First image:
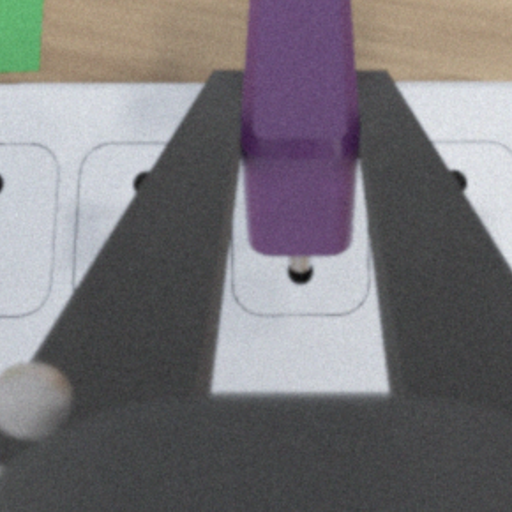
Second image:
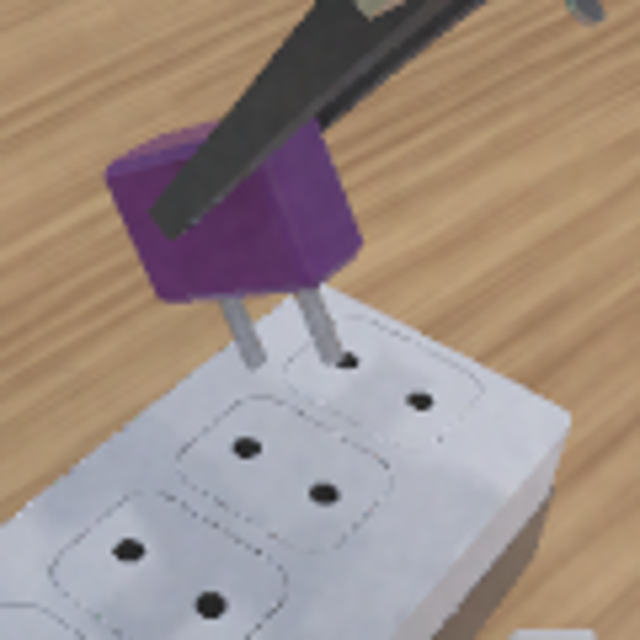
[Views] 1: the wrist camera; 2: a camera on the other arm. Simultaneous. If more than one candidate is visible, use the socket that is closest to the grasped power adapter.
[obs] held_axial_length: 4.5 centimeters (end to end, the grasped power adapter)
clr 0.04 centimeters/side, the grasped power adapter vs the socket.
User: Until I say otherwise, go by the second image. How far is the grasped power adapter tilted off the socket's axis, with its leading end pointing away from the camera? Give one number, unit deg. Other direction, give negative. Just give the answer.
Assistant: -19
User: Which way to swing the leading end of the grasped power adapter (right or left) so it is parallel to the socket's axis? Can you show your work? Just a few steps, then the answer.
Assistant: Leading end at (295, 363)
30 mm back along its center line: (231, 210)
If it were straight, that would be at (309, 225)
The difference has a component of 81.8 px left
At about 6.04 px/mm, that's 81.8 / 6.04 = 13.5 mm
Its back end leans asin(13.5 / 30) = 27° that way, so its leading end points right
Final answer: Left
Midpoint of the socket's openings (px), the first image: (300, 226)
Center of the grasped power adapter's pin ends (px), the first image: (300, 219)
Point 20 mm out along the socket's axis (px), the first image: (300, 222)
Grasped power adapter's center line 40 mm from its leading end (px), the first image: (300, 69)
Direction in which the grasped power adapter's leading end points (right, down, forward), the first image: [0.00, 0.74, 0.68]
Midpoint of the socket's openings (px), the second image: (284, 470)
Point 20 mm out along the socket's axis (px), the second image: (292, 394)
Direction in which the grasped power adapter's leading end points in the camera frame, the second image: [0.35, 0.83, 0.43]
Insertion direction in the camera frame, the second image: [-0.09, 0.68, 0.73]
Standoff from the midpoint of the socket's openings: 27.4 mm
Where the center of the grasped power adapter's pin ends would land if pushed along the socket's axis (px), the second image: (283, 469)
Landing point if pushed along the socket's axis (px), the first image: (300, 225)
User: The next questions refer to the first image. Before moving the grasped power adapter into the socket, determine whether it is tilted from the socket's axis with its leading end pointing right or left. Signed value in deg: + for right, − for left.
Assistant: 0
